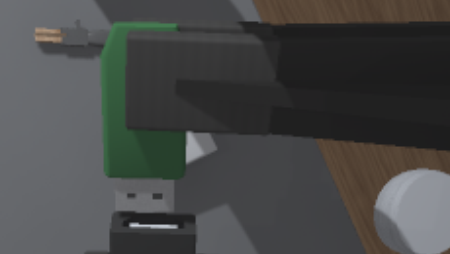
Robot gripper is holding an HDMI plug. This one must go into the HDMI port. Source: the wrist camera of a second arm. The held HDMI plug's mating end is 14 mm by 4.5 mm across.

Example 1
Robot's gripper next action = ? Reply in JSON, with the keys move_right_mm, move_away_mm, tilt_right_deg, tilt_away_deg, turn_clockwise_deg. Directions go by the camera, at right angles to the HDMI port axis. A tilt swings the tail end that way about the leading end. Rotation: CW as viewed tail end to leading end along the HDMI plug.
{"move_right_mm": 2.2, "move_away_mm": -3.9, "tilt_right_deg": 1, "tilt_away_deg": -1, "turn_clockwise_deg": -2}
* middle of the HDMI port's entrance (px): [153, 222]
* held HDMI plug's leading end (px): [145, 208]
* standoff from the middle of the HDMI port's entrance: 2 mm
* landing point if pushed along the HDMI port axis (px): [144, 215]
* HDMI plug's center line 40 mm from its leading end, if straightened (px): [149, 33]
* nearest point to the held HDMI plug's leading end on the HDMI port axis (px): [153, 216]
